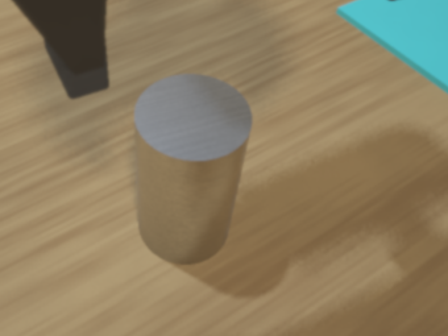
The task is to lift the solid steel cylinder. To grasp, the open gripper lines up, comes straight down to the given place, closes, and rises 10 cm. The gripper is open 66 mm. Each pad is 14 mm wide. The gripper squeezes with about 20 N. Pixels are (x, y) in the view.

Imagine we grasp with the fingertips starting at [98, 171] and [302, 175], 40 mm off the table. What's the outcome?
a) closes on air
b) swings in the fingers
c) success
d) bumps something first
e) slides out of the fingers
c
